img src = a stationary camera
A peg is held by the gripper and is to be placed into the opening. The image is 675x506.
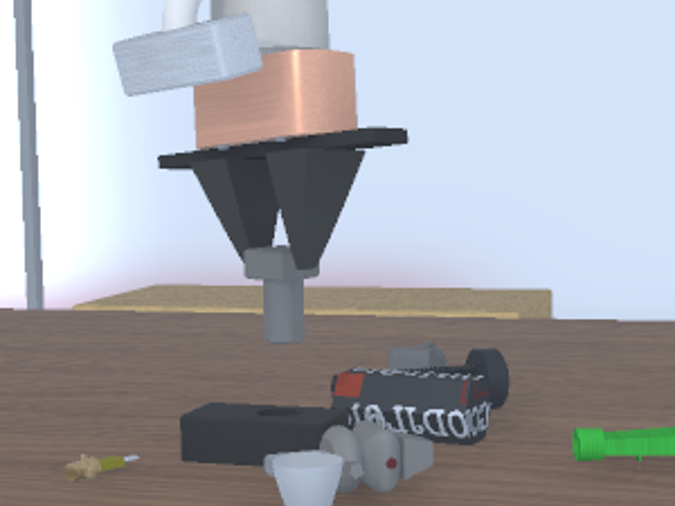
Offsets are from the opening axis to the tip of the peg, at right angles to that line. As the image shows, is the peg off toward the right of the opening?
Yes
